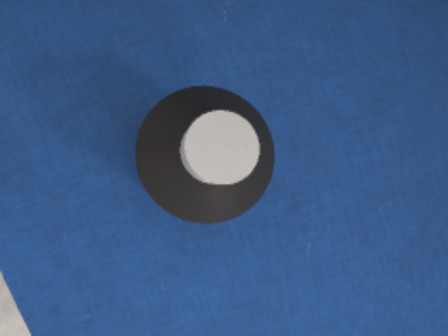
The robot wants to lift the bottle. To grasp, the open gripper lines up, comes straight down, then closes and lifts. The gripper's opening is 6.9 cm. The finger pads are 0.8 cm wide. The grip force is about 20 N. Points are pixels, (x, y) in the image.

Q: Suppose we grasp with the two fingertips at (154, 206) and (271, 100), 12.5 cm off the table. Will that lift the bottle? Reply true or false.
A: true
